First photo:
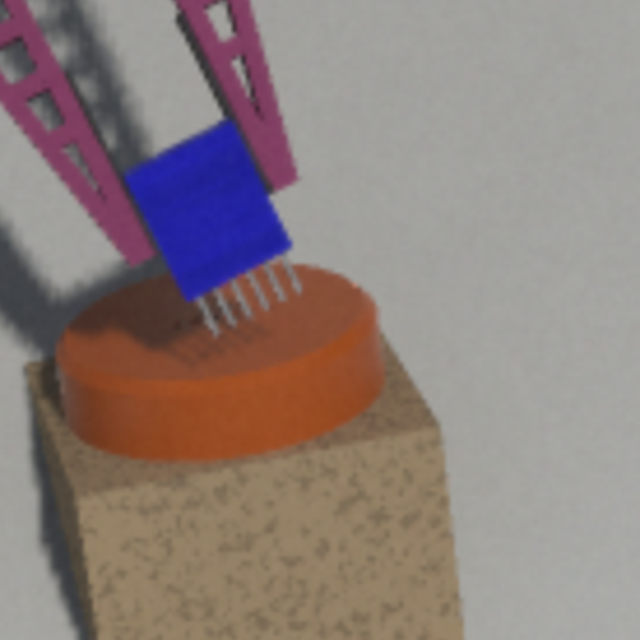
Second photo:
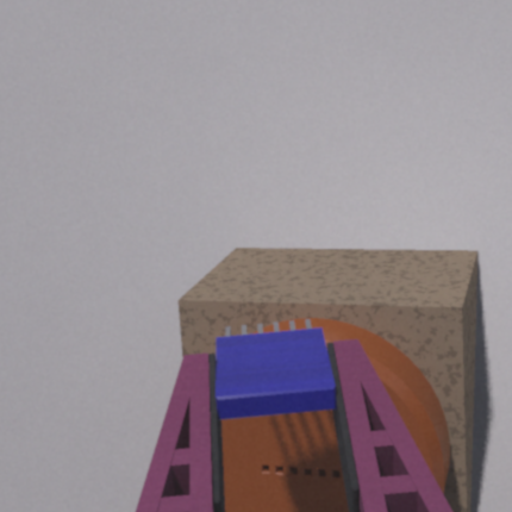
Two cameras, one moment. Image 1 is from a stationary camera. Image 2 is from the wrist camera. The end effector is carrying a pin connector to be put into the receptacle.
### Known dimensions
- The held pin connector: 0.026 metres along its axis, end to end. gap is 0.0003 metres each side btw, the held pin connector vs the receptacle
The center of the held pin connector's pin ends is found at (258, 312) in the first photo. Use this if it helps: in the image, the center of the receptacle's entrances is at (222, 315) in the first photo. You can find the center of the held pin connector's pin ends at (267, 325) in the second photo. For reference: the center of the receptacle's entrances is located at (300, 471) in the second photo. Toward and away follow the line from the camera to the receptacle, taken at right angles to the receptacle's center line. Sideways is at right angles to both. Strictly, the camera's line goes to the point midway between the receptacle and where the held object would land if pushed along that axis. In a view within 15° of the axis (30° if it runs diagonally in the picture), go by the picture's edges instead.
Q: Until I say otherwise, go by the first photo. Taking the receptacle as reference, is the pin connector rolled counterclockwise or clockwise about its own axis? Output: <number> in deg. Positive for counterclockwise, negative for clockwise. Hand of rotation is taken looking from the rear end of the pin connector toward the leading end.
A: 1
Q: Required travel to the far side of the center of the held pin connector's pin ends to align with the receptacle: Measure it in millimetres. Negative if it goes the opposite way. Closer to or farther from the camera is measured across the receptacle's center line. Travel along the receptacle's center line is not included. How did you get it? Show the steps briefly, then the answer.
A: The first photo: leading end at (258, 312), receptacle at (222, 315)
The second photo: leading end at (267, 325), receptacle at (300, 471)
Let g be the gap along the axis, d the offset away from the first photo's camera, and s the offset to the right in the first photo
s ≈ 5.1 mm
In the first photo it looks -0.3 mm out along the axis: 0.93 g + 0.37 d = -0.3
In the second photo it looks -17.6 mm out along the axis: 0.5 g + 0.82 d + 0.28 s = -17.6
Solving: g = 11.8 mm, d = -30.4 mm
So: 30.4
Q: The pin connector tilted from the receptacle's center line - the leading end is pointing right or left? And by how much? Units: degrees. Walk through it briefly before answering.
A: Leading end at (258, 312)
20 mm back along its center line: (196, 186)
If it were straight, that would be at (240, 175)
The difference has a component of 45.5 px left
At about 7.43 px/mm, that's 45.5 / 7.43 = 6.1 mm
Its rear end leans asin(6.1 / 20) = 18° that way, so its leading end points right
So: 18° right
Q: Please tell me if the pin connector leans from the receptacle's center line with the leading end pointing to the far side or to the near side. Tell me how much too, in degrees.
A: 3° to the near side
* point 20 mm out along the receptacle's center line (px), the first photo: (204, 186)
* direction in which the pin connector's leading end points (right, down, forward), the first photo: [0.44, 0.83, 0.34]
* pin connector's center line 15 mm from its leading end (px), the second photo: (272, 367)
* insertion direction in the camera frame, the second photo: [0.27, -0.21, 0.94]
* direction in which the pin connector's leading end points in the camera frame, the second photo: [-0.03, -0.29, 0.96]
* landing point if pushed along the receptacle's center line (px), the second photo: (286, 302)
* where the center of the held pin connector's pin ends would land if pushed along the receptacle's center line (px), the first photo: (269, 392)
